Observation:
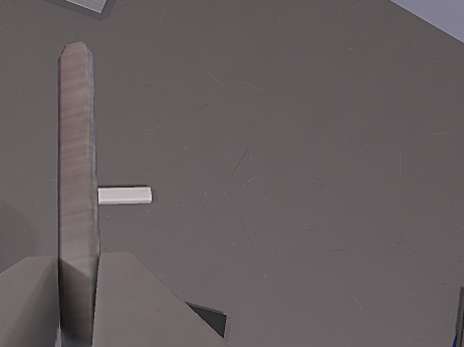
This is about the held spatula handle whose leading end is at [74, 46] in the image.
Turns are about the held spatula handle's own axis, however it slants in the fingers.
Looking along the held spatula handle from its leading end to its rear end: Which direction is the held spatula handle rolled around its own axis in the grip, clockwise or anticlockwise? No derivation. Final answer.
clockwise
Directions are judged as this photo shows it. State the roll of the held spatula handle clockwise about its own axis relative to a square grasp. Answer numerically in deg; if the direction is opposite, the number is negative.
-16
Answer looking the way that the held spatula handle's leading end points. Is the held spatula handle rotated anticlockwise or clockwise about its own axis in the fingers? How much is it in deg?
anticlockwise, 16 degrees
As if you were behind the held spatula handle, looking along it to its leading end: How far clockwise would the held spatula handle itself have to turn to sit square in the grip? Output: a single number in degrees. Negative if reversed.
+16
